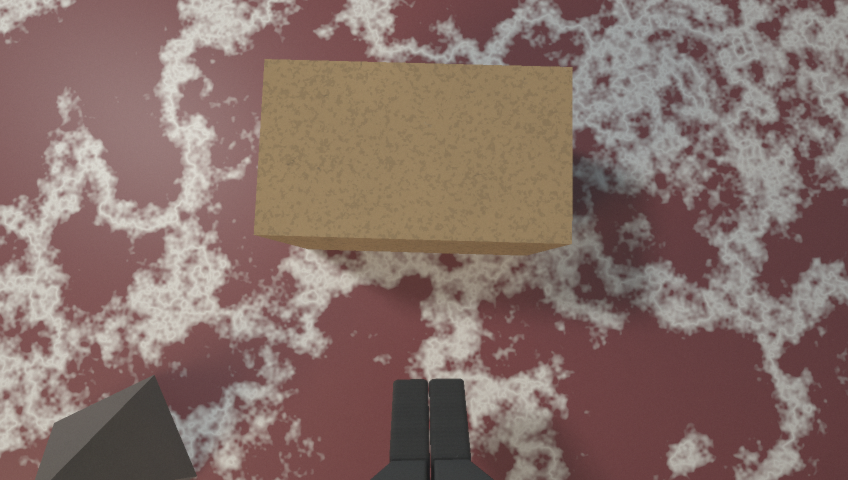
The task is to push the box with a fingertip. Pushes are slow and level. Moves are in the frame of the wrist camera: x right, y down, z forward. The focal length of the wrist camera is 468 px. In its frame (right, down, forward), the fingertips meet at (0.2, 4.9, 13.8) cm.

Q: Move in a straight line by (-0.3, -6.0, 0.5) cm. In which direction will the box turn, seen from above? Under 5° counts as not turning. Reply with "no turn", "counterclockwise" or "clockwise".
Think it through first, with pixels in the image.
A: The push goes from (429, 405) to (418, 202).
In the image, it goes mostly up.
The center of mass is at (417, 173). Projected to the push's height, it's at (416, 164).
The push's line passes through the center of mass.
Pushing up, through the center of mass, slides it with almost no turn.
Answer: no turn
